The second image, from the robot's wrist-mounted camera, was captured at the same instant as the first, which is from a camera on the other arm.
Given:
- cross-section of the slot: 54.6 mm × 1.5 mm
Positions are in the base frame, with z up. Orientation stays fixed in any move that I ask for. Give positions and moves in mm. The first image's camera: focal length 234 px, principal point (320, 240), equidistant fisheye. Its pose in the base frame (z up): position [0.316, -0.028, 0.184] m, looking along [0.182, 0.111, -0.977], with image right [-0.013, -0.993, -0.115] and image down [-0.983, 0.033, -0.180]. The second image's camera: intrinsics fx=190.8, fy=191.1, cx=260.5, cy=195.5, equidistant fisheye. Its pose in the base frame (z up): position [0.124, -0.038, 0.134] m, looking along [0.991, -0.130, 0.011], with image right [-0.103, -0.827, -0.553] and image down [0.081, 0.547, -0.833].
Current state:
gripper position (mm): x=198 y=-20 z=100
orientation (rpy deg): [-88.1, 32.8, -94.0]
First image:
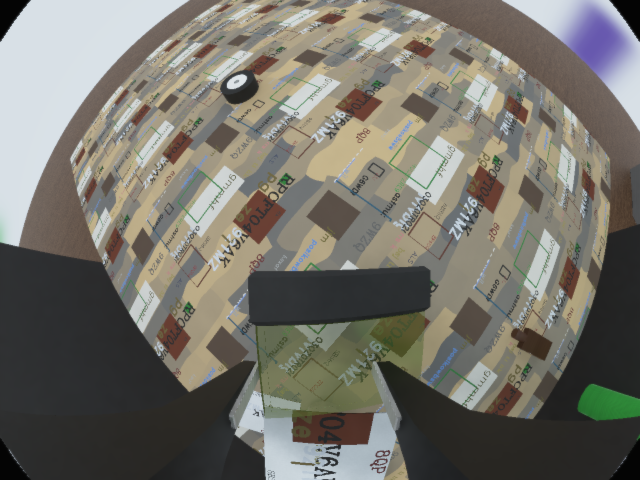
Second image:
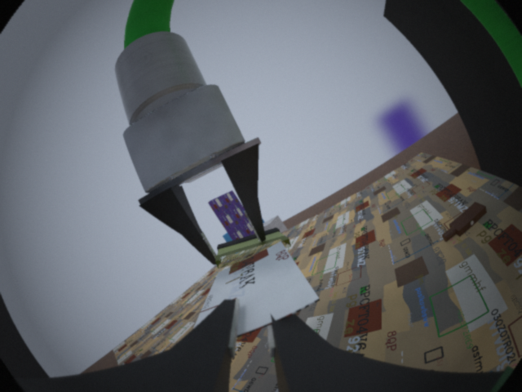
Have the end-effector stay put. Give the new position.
x=198 y=-20 z=100
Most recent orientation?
[-88.1, 32.8, -94.0]
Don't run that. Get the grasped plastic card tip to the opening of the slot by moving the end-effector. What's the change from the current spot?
x=3 y=-4 z=0
